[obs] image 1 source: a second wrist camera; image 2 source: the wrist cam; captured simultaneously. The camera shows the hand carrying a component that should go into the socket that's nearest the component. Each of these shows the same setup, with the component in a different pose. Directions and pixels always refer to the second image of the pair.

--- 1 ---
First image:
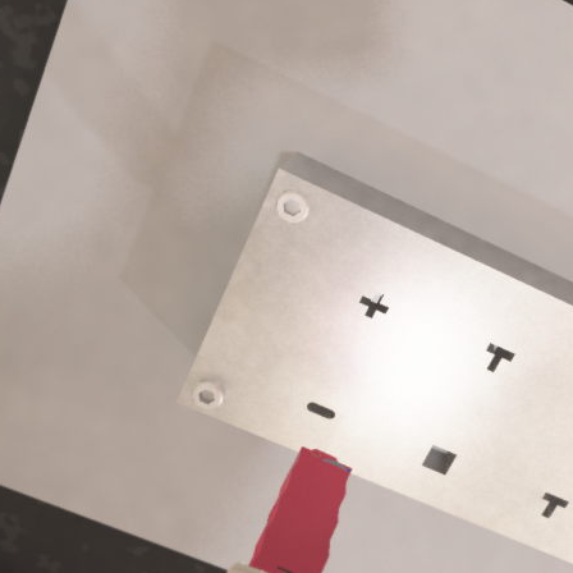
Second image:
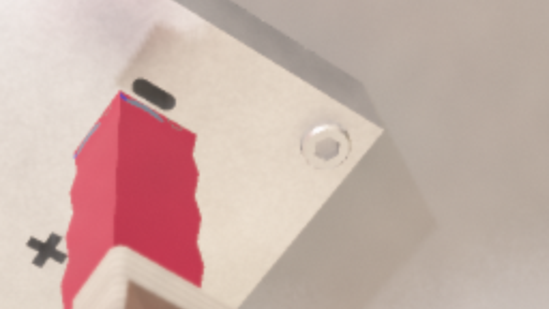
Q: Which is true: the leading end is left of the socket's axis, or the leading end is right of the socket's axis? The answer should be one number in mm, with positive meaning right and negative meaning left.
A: -2

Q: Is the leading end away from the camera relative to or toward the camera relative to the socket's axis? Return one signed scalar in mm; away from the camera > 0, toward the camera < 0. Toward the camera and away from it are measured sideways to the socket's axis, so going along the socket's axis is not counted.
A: -3

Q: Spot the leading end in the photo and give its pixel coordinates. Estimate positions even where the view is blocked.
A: x=135, y=110

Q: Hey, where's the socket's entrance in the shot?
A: x=153, y=94

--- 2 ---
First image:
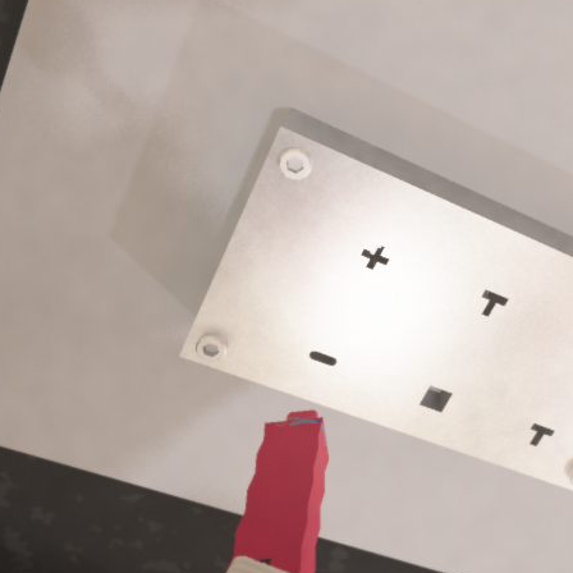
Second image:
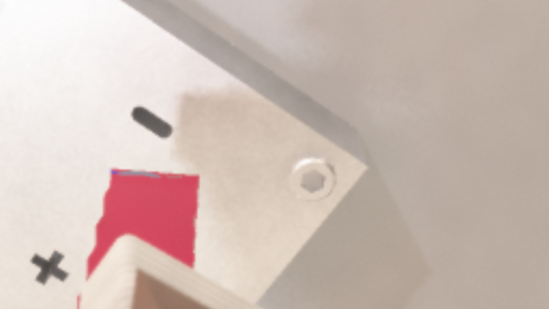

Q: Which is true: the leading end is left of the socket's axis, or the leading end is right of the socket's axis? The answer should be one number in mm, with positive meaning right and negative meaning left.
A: 2

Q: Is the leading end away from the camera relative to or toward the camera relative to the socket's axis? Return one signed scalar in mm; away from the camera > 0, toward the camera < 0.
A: 1

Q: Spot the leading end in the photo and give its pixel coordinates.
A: x=156, y=186

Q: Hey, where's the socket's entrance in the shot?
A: x=151, y=122
